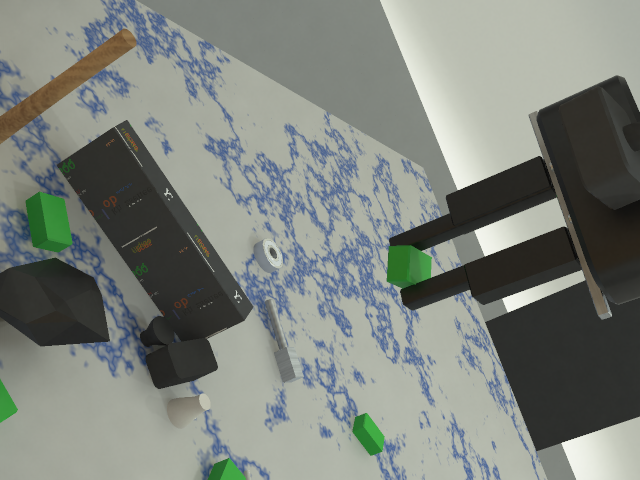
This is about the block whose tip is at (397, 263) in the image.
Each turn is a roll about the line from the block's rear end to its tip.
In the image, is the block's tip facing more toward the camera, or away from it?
Toward
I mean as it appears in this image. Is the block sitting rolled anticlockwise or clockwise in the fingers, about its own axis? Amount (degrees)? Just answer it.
19 degrees clockwise
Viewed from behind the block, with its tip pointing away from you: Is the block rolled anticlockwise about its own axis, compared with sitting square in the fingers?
Yes
